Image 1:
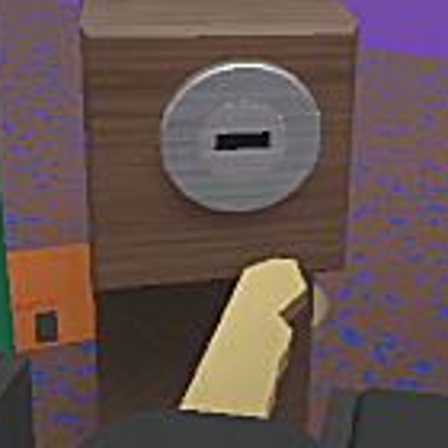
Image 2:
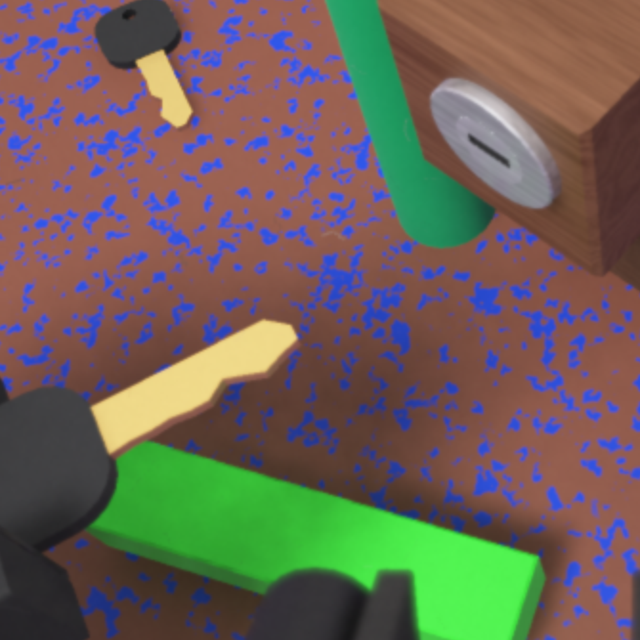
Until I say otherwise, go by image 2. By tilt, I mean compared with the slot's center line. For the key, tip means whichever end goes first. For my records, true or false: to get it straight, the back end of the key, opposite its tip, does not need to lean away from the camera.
True

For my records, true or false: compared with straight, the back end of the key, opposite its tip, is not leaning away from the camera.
False

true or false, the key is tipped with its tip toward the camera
true

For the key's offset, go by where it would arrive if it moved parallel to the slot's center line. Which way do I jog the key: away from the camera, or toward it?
away

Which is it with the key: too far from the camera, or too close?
Too close to the camera, 1.6 mm.

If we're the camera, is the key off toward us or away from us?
toward us

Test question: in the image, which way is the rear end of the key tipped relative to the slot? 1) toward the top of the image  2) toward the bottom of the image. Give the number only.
1

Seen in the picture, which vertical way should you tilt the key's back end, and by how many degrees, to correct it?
Down, 18°

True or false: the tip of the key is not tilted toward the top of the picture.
True

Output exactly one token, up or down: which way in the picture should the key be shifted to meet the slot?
down
